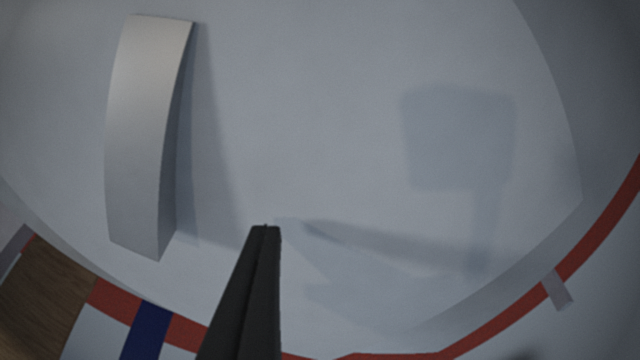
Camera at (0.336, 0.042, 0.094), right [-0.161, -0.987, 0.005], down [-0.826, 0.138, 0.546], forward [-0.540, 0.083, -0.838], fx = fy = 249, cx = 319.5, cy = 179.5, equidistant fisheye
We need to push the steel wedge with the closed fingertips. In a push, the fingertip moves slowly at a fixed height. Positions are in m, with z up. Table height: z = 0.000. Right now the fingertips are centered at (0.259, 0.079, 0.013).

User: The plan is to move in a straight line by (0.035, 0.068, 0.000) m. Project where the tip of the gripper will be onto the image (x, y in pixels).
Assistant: (126, 189)

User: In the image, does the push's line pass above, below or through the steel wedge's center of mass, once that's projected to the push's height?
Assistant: Below it

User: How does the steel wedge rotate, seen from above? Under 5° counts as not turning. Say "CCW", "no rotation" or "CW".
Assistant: CW
